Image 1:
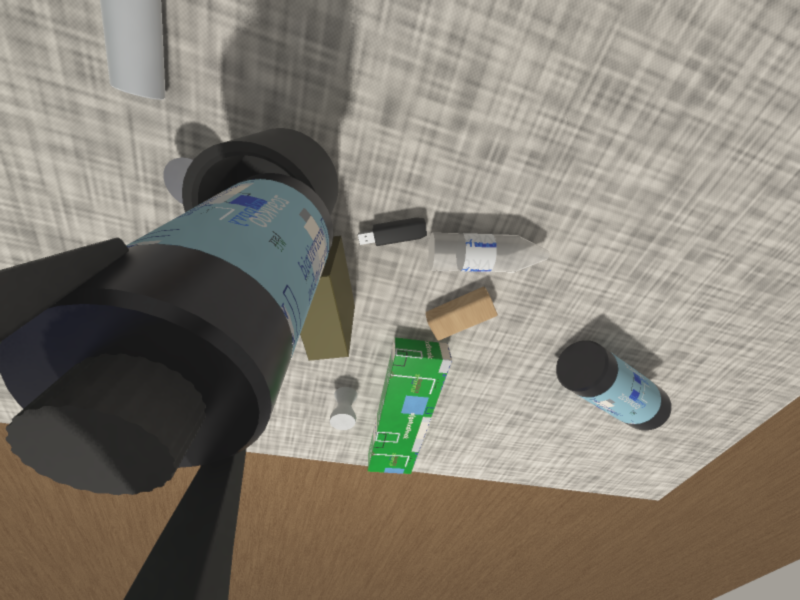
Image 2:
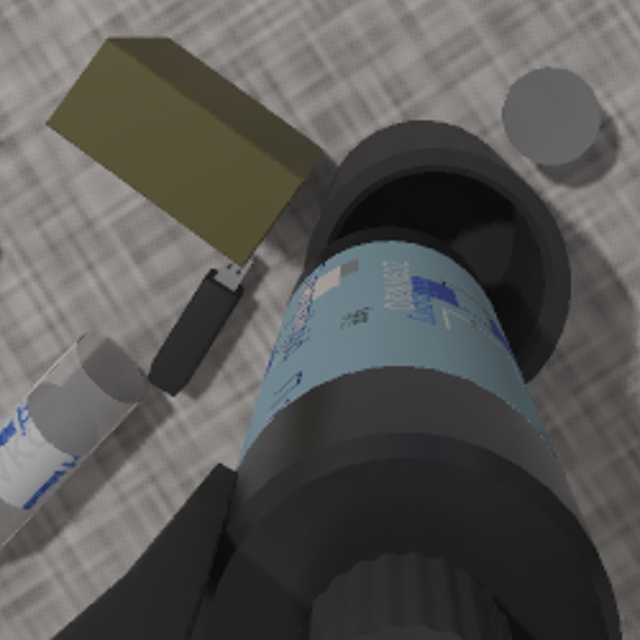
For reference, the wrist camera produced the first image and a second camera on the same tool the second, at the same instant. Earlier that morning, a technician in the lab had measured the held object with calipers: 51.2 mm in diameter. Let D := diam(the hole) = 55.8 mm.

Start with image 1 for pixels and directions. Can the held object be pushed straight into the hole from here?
No. Shift the held object 15 mm to the left and 3 mm toward the top of the picture. Then push it straight in.
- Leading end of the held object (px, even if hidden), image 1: [281, 226]
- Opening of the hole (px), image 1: [254, 215]
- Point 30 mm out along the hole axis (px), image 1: [231, 236]
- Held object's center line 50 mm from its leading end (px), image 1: [245, 271]
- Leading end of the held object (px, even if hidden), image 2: [388, 329]
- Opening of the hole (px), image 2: [436, 282]
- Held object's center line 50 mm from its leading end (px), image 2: [393, 424]
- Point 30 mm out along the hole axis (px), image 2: [445, 321]
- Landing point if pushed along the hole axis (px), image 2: [388, 318]
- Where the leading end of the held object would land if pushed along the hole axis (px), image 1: [285, 221]
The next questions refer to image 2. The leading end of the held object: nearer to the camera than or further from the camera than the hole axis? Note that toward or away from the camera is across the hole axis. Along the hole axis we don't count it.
Further
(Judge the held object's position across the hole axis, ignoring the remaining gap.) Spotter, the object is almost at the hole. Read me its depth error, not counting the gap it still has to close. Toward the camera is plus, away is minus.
-8 mm
